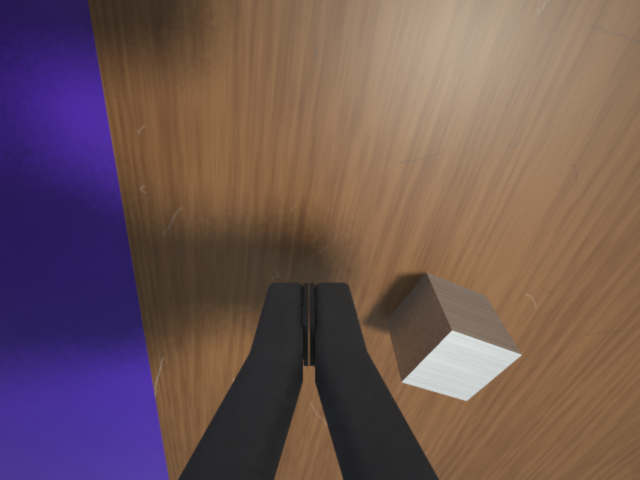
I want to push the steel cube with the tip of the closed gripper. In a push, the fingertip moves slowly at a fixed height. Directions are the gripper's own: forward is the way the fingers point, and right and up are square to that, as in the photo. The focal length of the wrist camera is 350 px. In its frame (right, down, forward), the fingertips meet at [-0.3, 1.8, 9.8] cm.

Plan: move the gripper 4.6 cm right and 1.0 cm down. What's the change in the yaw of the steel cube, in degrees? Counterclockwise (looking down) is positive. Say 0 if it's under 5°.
-51

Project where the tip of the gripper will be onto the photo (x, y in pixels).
[462, 327]

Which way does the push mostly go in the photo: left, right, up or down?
right
